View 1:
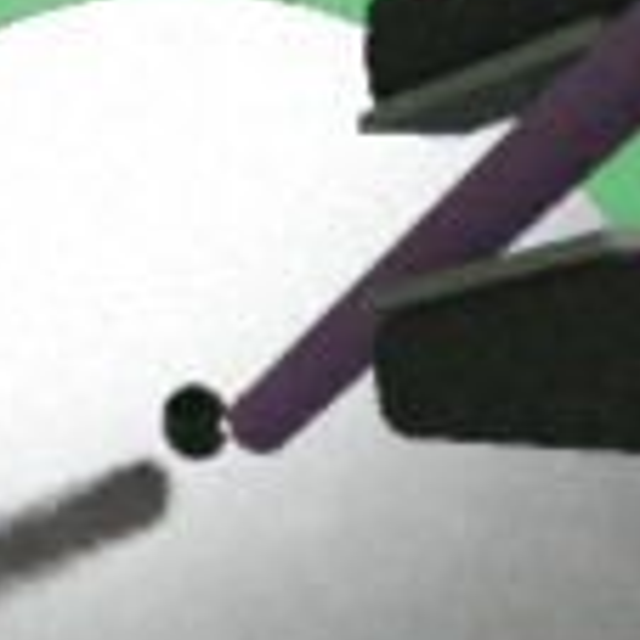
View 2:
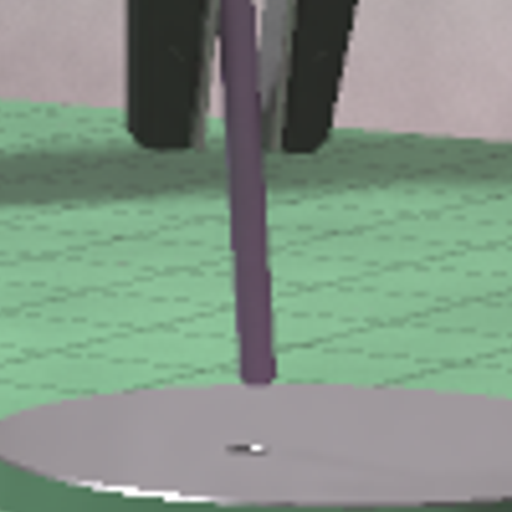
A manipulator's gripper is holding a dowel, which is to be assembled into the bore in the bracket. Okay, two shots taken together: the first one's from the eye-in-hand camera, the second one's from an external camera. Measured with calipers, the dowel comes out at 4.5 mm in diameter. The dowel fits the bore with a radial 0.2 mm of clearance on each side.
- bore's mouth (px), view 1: [196, 422]
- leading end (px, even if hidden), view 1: [256, 425]
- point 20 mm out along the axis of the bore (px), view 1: [355, 379]
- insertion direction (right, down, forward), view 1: [-0.37, 0.07, 0.93]
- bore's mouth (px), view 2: [246, 450]
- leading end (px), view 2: [258, 382]
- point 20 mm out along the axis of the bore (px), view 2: [248, 286]
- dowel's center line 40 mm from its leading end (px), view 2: [239, 73]
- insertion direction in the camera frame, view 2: [0.00, 0.99, 0.11]
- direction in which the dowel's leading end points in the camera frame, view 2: [0.09, 0.93, 0.35]
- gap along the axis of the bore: 8.3 mm
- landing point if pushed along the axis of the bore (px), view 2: [257, 449]
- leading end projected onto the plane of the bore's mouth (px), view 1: [194, 440]
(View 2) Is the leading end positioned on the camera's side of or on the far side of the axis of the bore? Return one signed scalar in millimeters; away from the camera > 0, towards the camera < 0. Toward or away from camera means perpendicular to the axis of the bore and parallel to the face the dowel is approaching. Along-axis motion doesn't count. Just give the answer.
0.4
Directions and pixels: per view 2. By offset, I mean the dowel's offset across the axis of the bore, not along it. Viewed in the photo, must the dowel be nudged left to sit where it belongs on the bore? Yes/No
Yes
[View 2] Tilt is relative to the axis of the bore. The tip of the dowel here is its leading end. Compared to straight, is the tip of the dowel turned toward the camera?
No
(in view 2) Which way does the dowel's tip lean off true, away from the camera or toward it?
Away
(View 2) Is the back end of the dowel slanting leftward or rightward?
It slants leftward.
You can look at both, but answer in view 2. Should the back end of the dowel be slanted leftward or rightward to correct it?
It should be slanted rightward.
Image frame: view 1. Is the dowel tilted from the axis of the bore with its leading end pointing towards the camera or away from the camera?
away
